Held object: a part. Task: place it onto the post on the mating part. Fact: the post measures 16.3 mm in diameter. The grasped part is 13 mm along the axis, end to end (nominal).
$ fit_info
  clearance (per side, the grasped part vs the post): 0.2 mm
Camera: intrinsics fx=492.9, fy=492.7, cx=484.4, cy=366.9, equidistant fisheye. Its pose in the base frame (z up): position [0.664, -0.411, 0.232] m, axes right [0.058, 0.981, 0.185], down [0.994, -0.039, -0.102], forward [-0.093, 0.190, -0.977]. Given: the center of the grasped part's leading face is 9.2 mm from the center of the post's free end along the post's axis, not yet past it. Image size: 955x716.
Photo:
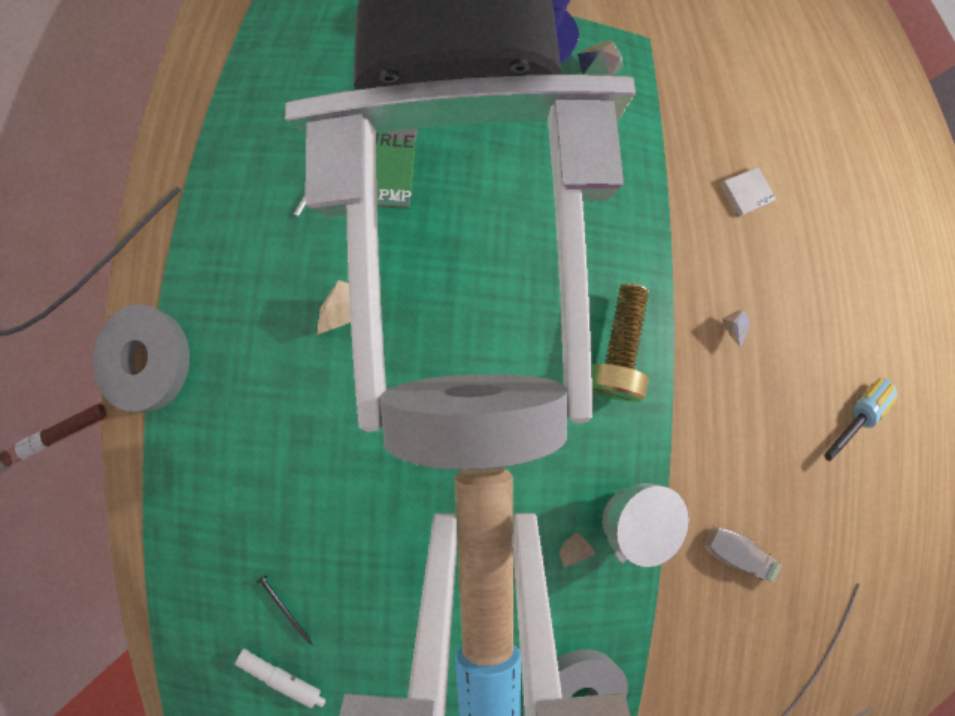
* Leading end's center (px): (475, 437)
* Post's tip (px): (483, 469)
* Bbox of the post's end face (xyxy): [461, 463, 505, 476]
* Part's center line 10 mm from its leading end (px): (474, 402)
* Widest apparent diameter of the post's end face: 43 px
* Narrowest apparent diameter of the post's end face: 13 px
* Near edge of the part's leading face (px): (475, 469)
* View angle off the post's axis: 73°
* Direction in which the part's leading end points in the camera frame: [0.04, 0.99, 0.16]
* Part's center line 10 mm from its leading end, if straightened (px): (474, 402)
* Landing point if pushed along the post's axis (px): (476, 468)
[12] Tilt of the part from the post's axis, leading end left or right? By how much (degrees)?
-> 1° right
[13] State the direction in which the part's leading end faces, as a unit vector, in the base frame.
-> [0.97, 0.03, -0.25]
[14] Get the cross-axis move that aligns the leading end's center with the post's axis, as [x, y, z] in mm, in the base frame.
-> [0.4, 1.6, 2.3]
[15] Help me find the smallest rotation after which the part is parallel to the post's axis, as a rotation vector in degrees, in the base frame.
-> [0, -4, -1]
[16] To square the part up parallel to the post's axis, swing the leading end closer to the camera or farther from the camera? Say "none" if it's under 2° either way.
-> Closer
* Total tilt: 4°
